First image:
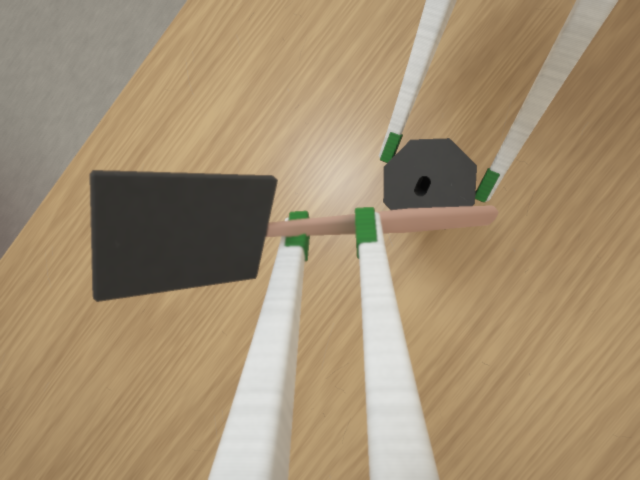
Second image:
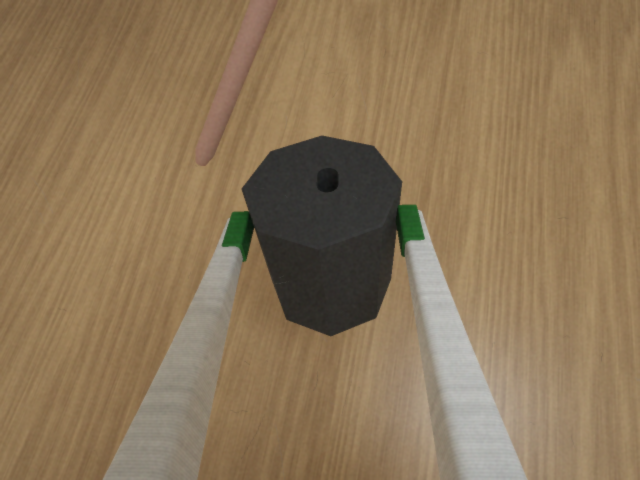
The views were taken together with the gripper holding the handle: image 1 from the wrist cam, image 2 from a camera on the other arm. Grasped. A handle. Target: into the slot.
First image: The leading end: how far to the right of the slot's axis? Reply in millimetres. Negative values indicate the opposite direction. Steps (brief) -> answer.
Leading end at [493, 215], slot at [422, 186]
Gap along the axis ≈ 10.4 mm
Pushed straight in, it lands at [491, 212]
Its miss has a component of 71.1 px to the right
Scale that way ≈ 2.24 px/mm
Offset = 71.1 / 2.24 = 31.7 mm
Final answer: 31.7

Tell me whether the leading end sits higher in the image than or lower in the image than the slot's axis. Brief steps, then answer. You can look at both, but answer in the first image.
Leading end at [493, 215], slot at [422, 186]
Gap along the axis ≈ 10.4 mm
Pushed straight in, it lands at [491, 212]
Its miss has a component of 23.5 px toward the bottom of the picture
Scale that way ≈ 2.12 px/mm
Offset = 23.5 / 2.12 = 11.1 mm
Final answer: lower

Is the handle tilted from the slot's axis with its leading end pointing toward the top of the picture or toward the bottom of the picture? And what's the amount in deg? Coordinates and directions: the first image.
down, 3°

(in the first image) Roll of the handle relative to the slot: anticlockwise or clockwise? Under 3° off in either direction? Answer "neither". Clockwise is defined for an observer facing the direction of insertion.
neither

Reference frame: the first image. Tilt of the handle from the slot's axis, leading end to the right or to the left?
right

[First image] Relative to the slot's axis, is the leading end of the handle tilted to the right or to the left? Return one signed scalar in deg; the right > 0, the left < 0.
35

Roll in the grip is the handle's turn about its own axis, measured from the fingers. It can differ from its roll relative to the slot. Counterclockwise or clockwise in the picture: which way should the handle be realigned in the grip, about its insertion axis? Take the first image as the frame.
counterclockwise
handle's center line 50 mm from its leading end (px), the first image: [418, 220]
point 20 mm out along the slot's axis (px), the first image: [418, 189]
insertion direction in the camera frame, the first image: [0.33, -0.20, 0.92]
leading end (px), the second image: [201, 160]
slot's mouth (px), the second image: [327, 179]
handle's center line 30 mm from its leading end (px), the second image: [242, 57]
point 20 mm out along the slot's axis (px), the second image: [322, 119]
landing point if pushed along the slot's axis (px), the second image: [213, 187]

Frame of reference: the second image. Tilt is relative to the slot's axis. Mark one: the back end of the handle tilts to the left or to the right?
right

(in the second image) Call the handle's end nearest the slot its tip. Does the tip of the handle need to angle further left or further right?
Further right
